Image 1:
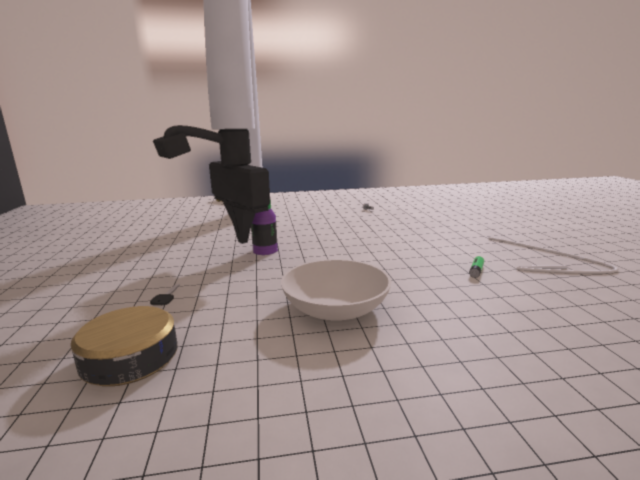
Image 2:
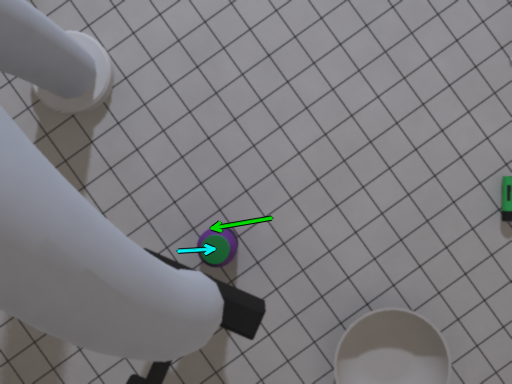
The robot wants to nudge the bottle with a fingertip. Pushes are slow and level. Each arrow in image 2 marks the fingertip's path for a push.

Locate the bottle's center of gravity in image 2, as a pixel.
(218, 245)

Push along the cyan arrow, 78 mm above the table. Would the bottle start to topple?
Yes
